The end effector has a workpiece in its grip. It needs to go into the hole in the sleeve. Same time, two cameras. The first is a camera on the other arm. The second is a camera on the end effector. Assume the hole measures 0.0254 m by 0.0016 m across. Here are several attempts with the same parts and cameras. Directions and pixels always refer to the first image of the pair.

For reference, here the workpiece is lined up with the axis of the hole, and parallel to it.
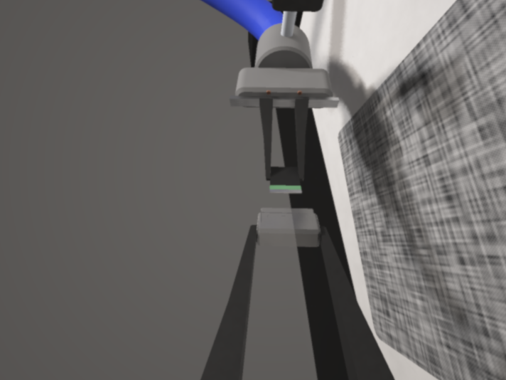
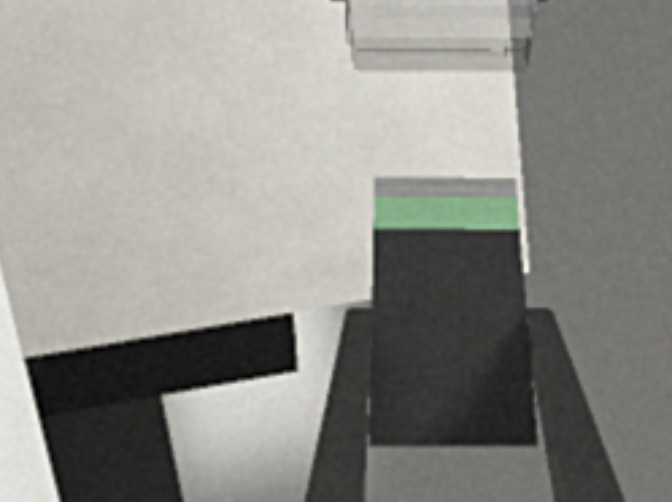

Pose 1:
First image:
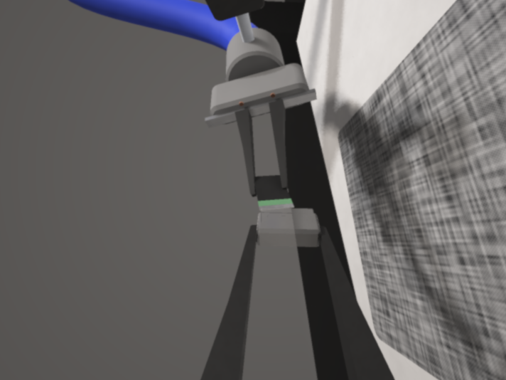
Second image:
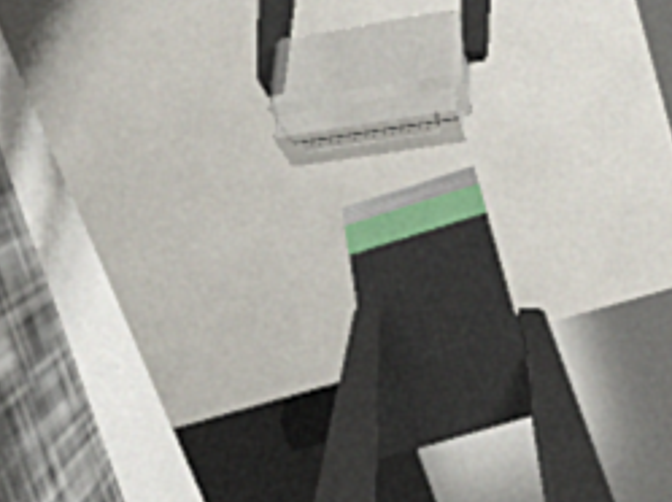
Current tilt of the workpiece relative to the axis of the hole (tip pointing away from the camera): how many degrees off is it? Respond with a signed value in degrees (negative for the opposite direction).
4
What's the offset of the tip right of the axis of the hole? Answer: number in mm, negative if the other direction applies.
-6.6
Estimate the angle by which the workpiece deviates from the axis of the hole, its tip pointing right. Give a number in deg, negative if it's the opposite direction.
11
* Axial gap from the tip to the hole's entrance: 9.8 mm

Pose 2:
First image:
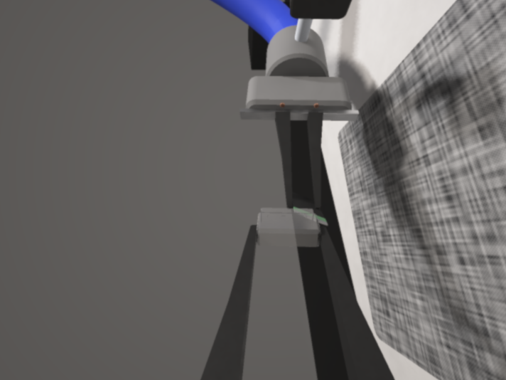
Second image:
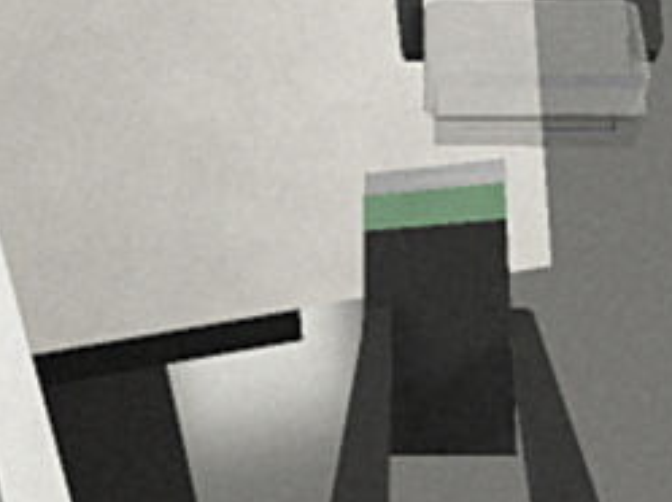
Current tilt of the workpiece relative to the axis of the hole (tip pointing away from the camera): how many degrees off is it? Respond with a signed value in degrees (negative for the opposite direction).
-13
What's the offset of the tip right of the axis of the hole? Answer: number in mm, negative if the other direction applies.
15.9
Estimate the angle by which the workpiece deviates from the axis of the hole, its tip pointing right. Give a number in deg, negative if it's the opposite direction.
2
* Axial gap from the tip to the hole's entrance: 3.5 mm

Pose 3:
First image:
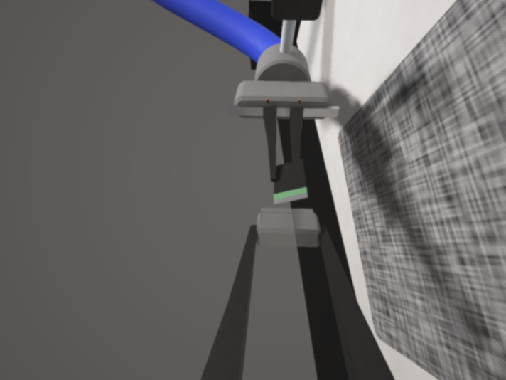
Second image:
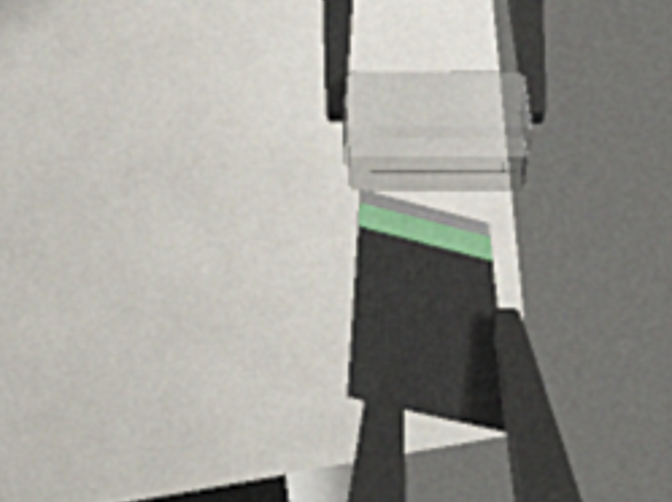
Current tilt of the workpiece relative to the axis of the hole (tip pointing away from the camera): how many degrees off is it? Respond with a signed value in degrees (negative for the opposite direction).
11
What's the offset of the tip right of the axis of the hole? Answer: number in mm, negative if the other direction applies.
3.1
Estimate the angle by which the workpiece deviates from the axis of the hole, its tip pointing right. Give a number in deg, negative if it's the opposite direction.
-1
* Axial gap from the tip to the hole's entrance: 11.1 mm

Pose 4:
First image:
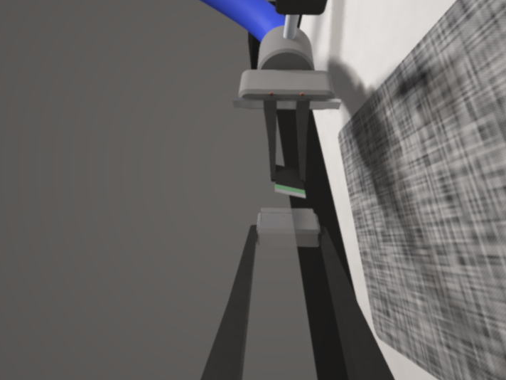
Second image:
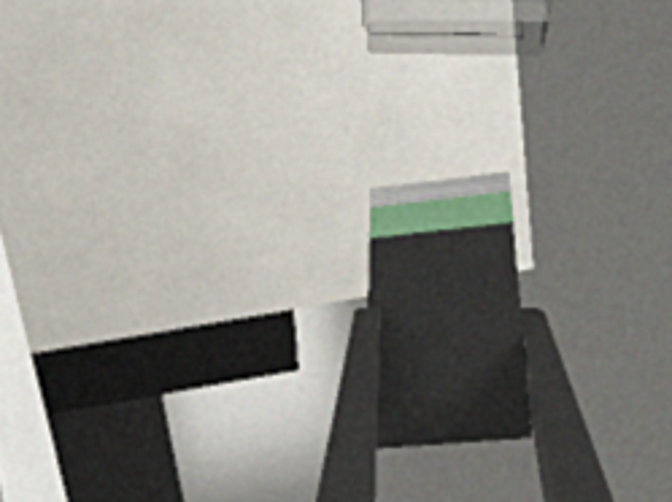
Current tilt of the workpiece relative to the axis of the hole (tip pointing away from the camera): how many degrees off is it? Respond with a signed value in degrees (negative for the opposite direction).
2
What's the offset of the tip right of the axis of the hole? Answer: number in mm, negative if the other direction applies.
3.6
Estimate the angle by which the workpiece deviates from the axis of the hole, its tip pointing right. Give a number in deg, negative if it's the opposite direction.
0
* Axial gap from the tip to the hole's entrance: 29.9 mm
